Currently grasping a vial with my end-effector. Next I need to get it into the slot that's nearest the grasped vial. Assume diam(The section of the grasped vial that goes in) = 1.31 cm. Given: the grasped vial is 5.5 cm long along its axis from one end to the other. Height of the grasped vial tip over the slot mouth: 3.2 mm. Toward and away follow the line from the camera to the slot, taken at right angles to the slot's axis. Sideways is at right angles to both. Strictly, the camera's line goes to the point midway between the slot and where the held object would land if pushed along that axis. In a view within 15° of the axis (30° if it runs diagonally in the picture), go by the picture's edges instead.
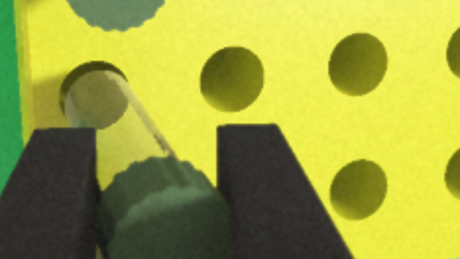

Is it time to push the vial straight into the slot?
Yes. It's lined up and straight, so guide it straight in.
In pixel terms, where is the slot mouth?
[94, 95]
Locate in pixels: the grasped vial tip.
[98, 102]
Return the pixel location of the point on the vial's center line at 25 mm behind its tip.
[125, 154]
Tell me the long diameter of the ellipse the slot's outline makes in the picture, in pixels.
73
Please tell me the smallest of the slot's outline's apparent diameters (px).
68
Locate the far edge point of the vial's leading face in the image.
[112, 128]
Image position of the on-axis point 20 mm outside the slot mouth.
[114, 133]
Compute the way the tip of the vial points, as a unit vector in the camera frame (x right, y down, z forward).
[-0.24, -0.12, 0.96]
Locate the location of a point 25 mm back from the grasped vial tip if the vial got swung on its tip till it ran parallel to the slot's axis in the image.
[125, 154]
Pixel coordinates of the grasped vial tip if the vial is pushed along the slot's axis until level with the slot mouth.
[95, 97]
